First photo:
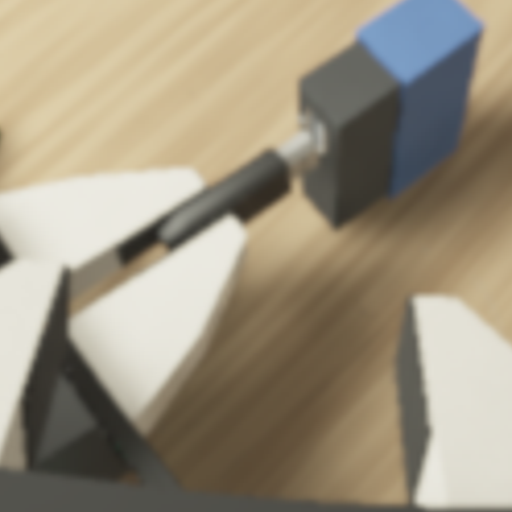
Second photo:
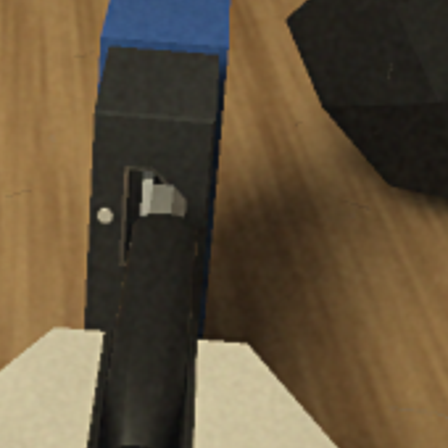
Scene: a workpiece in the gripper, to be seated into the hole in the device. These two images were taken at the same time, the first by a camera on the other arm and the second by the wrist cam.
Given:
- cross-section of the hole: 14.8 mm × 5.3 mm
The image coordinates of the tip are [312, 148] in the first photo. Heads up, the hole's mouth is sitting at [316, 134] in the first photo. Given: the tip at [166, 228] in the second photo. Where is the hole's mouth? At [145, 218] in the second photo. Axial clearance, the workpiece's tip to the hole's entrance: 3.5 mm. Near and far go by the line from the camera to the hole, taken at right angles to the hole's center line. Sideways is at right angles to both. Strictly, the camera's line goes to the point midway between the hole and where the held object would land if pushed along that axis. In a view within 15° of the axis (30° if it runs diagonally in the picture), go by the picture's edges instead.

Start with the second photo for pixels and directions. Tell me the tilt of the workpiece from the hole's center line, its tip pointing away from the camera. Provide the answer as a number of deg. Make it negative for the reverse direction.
-2.2

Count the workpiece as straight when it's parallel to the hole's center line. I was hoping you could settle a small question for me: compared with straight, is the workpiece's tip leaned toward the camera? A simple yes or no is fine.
Yes
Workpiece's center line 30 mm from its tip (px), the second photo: [145, 399]
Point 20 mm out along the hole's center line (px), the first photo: [250, 179]
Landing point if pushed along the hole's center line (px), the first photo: [323, 140]
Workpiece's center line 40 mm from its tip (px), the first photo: [175, 241]
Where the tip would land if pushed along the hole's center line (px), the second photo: [168, 212]

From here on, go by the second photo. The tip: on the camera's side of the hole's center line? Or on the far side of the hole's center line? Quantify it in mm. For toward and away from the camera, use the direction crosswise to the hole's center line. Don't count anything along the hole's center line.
Camera's side, 1.2 mm

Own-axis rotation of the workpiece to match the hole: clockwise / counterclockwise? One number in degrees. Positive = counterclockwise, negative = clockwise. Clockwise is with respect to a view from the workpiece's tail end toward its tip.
1.0

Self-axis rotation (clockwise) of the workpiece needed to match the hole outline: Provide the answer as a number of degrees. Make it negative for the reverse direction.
-1.0

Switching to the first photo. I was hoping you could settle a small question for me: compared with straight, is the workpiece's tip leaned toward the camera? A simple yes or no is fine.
Yes

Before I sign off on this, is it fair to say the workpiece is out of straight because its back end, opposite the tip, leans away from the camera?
Yes
